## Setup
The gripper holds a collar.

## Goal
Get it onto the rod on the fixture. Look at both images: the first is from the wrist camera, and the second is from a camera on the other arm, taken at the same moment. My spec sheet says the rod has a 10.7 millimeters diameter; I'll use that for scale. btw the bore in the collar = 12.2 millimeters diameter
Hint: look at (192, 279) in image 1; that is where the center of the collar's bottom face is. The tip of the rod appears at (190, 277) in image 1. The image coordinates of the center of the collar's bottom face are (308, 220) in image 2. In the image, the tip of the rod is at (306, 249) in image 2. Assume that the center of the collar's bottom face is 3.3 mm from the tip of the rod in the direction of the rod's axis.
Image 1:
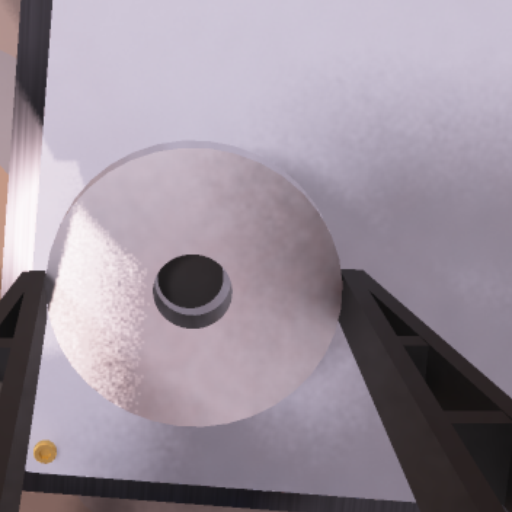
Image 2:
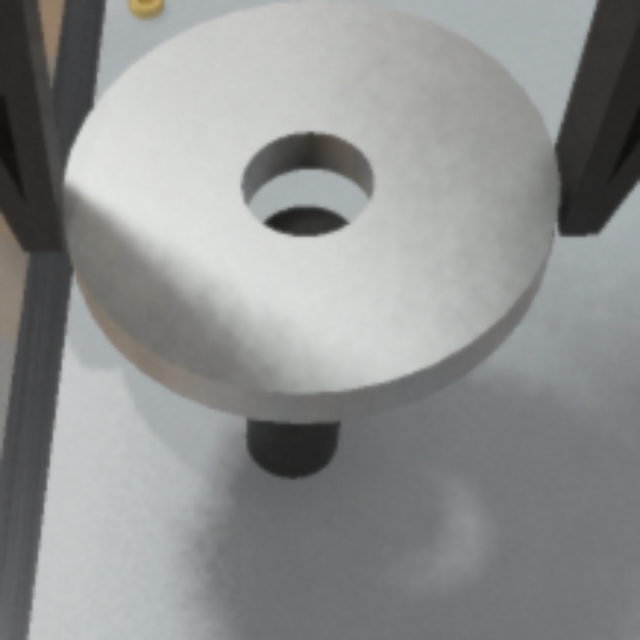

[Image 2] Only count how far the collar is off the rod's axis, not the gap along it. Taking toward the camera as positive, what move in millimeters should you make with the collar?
0.9 mm
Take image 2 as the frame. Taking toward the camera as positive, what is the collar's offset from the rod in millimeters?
-0.9 mm
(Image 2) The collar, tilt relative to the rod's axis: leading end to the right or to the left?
right
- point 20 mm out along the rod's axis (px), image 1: (200, 328)
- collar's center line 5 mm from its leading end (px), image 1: (192, 291)
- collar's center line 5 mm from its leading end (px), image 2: (307, 185)
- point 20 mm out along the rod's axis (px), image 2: (318, 104)
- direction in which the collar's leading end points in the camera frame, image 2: [0.08, 0.44, 0.89]
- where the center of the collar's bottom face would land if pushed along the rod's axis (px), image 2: (307, 241)
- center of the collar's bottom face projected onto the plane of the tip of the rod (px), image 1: (191, 271)
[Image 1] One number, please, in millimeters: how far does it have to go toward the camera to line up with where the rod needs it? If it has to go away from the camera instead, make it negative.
-0.9 mm
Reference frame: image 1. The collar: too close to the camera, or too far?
Too close
